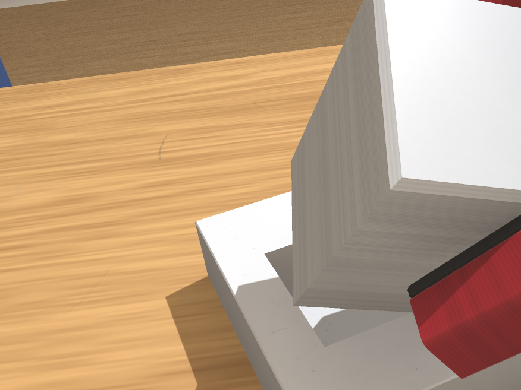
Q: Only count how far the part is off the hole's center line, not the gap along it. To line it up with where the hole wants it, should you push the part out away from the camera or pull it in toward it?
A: Push out
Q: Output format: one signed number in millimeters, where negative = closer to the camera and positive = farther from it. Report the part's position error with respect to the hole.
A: -2.9
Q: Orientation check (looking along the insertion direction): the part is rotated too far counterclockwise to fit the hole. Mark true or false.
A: False
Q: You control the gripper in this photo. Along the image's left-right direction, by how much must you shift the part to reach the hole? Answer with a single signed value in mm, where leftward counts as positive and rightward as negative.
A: +1.7 mm
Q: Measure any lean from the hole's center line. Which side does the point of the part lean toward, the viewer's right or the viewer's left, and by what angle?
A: The viewer's left, 20°
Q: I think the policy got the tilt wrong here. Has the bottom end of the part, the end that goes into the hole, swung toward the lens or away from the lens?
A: away
